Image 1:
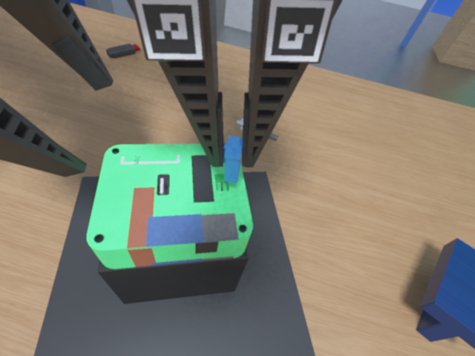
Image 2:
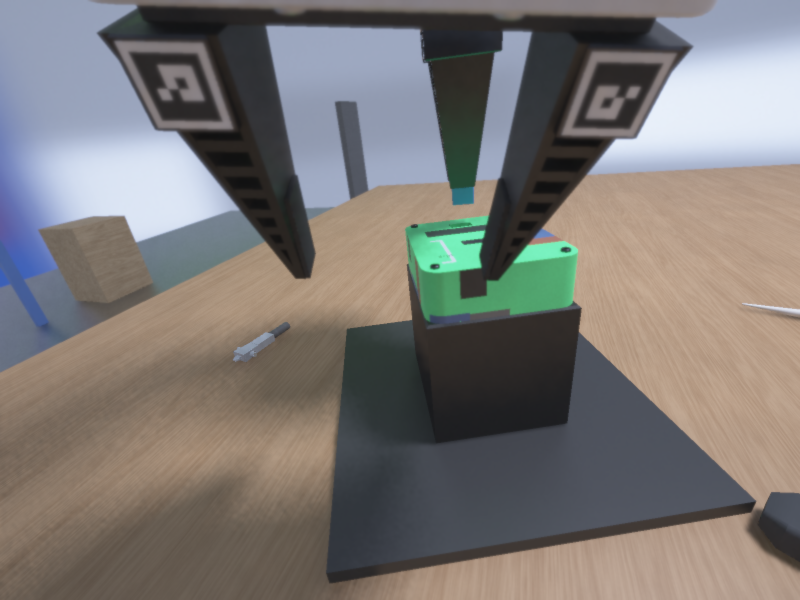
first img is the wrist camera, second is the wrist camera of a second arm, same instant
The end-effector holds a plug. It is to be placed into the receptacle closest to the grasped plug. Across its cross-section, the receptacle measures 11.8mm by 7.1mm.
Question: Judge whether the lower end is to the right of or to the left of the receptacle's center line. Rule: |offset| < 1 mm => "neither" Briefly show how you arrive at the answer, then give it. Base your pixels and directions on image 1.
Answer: Lower end at (232, 173), receptacle at (221, 182)
Gap along the axis ≈ 10.6 mm
Pushed straight in, it lands at (230, 186)
Its miss has a component of 8.8 px to the right
Scale that way ≈ 1.83 px/mm
Offset = 8.8 / 1.83 = 4.8 mm
Answer: Right

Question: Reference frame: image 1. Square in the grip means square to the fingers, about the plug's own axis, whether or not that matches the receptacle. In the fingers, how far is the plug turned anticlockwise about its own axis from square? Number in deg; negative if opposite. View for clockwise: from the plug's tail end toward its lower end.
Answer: -7

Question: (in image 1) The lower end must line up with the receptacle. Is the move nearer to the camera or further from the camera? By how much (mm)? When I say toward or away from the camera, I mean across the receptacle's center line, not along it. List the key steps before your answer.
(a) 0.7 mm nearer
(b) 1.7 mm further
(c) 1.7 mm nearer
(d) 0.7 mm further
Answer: Image 1: lower end at (232, 173), receptacle at (221, 182)
Image 2: lower end at (463, 203), receptacle at (460, 224)
Let g be the gap along the axis, d the offset away from image 1's camera, and s the offset to the right in image 1
s ≈ 4.8 mm
In image 1 it looks 5.0 mm out along the axis: 0.61 g + 0.79 d - 0.02 s = 5.0
In image 2 it looks 11.5 mm out along the axis: 0.97 g + 0.26 s = 11.5
Solving: g = 10.6 mm, d = -1.7 mm
Answer: b

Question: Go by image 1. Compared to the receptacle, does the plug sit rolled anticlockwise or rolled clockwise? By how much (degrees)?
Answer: Clockwise, 15°

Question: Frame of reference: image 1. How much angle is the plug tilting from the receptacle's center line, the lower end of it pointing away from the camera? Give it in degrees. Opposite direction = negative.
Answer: -1
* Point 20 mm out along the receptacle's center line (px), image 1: (225, 157)
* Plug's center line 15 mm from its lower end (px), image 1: (233, 153)
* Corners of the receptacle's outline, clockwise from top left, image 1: (214, 174), (227, 173), (229, 190), (216, 191)
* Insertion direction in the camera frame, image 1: [-0.13, 0.62, 0.78]
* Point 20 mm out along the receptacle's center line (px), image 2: (459, 186)
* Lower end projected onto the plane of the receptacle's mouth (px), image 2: (463, 222)
